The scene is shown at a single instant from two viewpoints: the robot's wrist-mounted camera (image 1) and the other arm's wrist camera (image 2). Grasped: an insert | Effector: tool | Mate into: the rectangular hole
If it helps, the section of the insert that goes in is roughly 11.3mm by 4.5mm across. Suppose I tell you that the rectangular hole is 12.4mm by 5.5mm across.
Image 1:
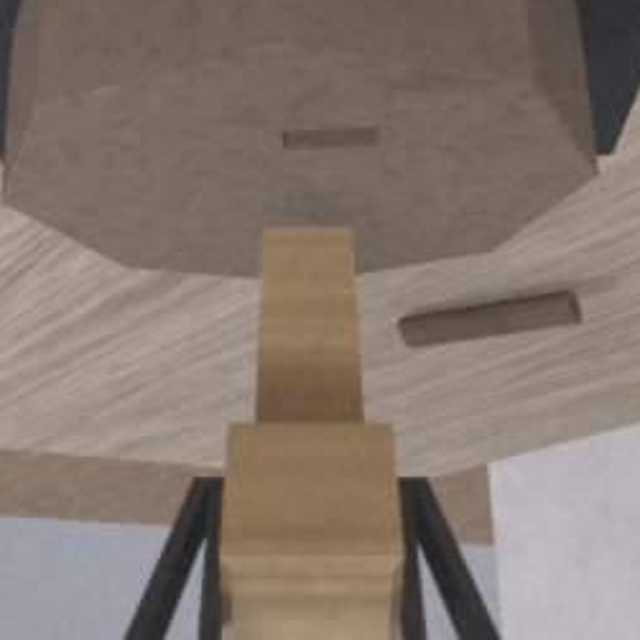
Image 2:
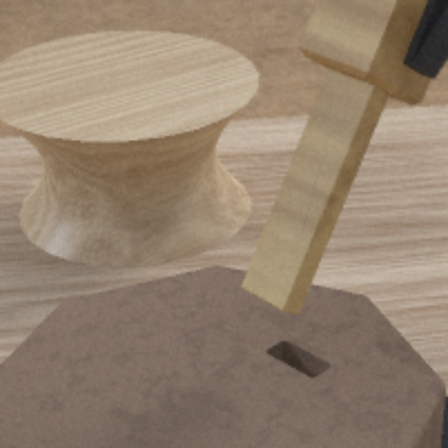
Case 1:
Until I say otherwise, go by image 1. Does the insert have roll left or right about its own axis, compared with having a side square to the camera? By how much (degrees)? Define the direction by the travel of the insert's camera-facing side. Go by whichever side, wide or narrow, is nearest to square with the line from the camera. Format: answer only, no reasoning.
1 deg right
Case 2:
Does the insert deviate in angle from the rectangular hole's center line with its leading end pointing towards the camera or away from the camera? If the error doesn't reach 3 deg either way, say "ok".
Away
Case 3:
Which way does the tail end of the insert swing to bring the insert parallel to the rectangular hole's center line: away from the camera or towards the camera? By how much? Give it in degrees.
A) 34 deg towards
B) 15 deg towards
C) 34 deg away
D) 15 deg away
C
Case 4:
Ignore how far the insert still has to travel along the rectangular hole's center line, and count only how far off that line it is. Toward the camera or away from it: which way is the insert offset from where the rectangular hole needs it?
Away
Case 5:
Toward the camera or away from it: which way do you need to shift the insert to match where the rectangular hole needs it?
Toward
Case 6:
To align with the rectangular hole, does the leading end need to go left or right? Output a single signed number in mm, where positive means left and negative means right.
-3.4
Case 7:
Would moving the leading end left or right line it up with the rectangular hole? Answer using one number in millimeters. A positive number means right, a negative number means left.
3.4
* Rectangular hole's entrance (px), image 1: (330, 138)
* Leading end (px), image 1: (307, 240)
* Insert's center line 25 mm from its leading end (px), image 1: (308, 372)
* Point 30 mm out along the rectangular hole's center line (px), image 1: (340, 367)
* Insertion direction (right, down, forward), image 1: [-0.03, -0.92, 0.40]
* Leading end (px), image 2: (269, 301)
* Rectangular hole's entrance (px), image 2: (298, 358)
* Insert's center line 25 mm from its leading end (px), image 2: (324, 166)
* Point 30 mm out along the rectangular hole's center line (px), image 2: (296, 211)
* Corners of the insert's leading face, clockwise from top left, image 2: (239, 287), (256, 291), (299, 315), (283, 311)
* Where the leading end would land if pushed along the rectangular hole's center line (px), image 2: (271, 359)
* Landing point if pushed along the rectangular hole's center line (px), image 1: (304, 150)
